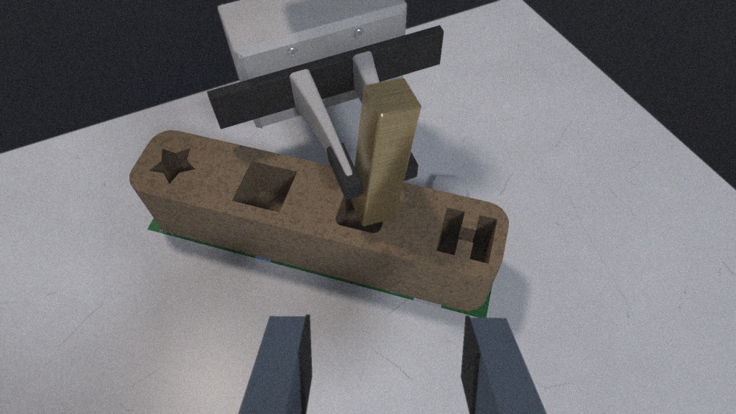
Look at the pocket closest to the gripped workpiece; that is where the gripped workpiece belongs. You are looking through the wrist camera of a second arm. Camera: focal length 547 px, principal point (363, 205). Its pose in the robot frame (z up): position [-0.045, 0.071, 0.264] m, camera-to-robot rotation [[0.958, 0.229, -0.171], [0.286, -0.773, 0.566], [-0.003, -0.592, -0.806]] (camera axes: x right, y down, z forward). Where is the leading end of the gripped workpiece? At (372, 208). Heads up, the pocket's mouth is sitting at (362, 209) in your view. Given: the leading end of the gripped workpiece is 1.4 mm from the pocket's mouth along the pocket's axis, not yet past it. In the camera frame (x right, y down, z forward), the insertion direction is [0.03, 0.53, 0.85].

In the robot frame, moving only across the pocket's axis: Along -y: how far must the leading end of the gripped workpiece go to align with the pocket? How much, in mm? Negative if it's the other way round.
0.9
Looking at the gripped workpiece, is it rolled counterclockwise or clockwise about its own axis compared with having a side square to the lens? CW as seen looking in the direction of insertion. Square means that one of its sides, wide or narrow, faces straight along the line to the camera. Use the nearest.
Counterclockwise
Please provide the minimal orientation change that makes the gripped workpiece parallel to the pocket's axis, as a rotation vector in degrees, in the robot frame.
[6, -5, 0]
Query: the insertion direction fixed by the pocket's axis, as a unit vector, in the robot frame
[0.00, 0.08, -1.00]
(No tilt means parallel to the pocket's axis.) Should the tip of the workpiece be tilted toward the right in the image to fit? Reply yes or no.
yes
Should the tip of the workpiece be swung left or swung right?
It should be swung right.
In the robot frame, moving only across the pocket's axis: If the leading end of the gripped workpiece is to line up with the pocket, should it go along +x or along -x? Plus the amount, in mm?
-x, 5.0 mm
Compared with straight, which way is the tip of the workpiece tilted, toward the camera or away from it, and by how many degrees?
Toward the camera, 3.8°
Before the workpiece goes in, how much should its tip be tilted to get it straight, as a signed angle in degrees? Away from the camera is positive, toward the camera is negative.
+3.8°
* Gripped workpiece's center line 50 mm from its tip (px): (384, 139)
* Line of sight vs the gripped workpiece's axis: 35.8°
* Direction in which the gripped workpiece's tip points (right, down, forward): [-0.09, 0.58, 0.81]
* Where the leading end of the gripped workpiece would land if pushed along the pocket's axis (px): (372, 210)
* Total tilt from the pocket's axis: 7.6°
